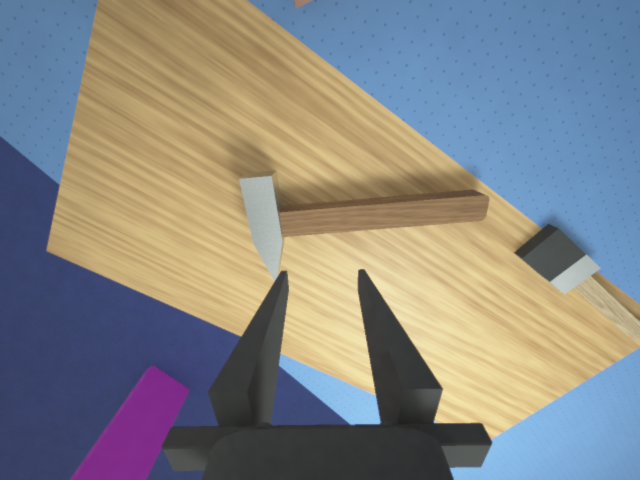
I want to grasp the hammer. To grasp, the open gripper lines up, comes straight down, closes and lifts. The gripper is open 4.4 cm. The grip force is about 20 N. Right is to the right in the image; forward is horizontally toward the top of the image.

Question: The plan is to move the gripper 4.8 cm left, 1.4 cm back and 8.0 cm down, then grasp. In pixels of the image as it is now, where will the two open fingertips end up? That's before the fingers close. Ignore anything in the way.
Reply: (247, 244) and (293, 243)

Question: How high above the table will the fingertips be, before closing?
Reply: 1.2 cm

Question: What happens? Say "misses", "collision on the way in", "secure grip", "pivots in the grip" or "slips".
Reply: secure grip
